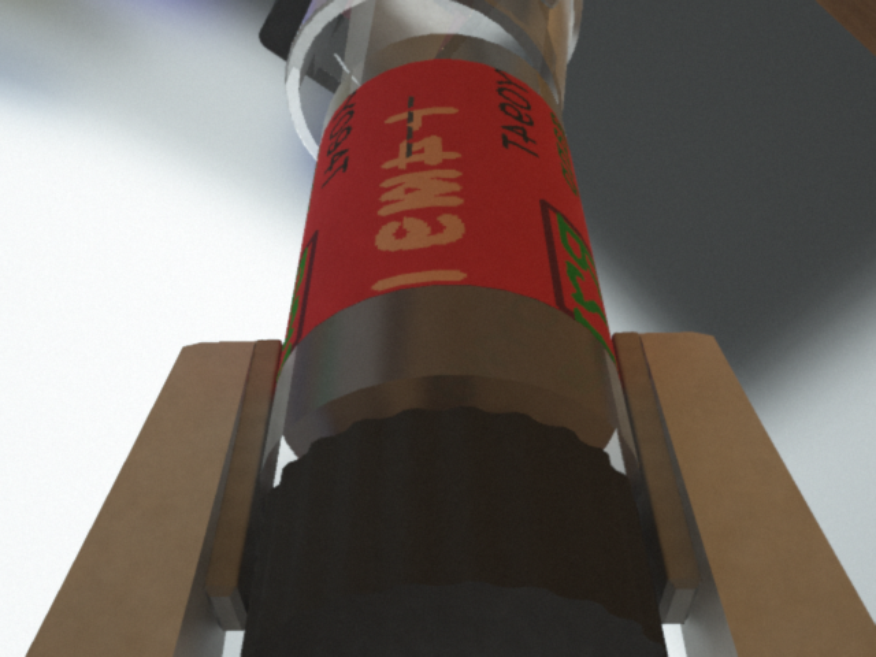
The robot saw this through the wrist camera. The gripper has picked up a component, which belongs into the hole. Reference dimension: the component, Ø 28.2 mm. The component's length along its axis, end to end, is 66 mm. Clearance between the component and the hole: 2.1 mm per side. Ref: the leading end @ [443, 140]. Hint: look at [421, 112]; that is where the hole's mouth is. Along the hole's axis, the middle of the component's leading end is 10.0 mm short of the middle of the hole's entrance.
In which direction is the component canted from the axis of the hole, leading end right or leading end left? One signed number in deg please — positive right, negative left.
-7
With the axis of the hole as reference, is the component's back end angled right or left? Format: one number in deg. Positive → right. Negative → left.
7
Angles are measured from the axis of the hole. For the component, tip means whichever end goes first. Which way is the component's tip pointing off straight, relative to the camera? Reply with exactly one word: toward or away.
away
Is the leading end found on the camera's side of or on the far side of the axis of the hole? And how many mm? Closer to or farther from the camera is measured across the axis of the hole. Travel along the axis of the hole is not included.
Camera's side, 4.4 mm
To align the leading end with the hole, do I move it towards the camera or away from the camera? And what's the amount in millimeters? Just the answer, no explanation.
Away, 4.4 mm
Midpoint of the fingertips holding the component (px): [447, 355]
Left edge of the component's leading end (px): [342, 120]
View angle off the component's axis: 31 deg
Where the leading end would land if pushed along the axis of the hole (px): [454, 91]
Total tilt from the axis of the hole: 11 deg
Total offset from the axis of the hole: 5.6 mm
